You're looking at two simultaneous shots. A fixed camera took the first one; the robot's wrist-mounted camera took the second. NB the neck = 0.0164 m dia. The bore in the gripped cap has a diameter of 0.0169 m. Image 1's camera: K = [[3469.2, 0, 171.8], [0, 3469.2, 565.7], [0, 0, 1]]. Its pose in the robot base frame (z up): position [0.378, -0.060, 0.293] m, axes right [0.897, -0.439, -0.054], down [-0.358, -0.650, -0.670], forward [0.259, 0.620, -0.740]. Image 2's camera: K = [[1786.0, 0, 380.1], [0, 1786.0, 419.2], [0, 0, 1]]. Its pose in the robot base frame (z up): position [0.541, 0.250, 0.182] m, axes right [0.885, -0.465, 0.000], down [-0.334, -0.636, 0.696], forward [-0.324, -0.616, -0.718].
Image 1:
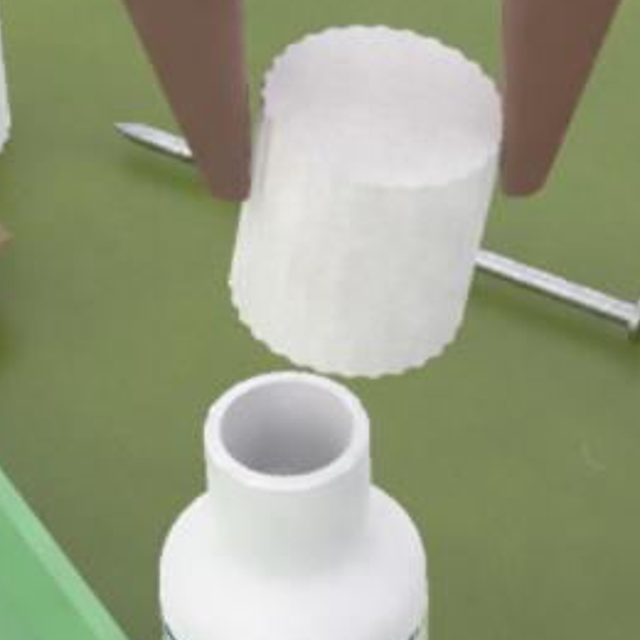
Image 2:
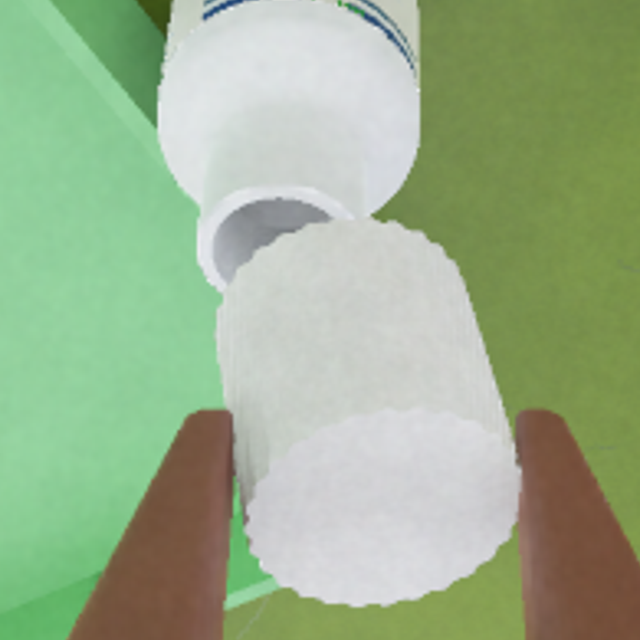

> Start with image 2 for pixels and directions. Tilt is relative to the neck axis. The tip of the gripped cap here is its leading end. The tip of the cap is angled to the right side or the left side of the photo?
It is angled to the left side.
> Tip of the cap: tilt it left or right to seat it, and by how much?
Right by 9°
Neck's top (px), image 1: (286, 427)
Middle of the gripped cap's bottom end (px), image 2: (341, 319)
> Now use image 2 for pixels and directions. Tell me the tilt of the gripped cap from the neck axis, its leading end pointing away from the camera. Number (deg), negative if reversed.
1
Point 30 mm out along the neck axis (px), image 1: (277, 201)
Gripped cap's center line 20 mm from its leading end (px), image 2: (378, 477)
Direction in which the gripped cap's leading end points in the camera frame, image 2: [-0.16, -0.68, 0.71]
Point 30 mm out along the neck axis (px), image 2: (266, 476)
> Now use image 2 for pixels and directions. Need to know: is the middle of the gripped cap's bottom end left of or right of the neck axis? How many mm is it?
Right, 6 mm
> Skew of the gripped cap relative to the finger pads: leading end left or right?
Left
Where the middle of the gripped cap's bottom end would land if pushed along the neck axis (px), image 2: (344, 221)
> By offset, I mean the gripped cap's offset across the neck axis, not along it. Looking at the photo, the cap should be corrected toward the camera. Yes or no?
No
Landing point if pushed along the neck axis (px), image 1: (348, 398)
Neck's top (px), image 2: (280, 253)
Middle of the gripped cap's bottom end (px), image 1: (346, 294)
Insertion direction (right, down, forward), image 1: [0.05, 0.67, 0.74]
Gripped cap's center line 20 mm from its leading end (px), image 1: (378, 138)
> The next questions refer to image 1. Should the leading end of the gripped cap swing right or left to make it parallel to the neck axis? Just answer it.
Right
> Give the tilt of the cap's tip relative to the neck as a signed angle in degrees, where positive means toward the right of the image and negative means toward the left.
-9°
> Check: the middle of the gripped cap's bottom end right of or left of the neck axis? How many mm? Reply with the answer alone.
Right, 6 mm
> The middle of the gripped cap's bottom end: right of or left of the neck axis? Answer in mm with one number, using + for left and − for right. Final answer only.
-6
